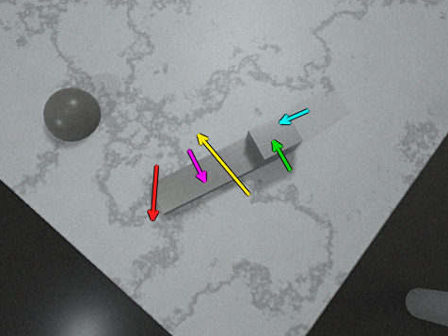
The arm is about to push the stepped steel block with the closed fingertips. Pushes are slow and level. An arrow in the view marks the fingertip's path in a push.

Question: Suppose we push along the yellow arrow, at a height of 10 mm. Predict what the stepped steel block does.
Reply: It slides, and turns clockwise by about 45° (seen from above).
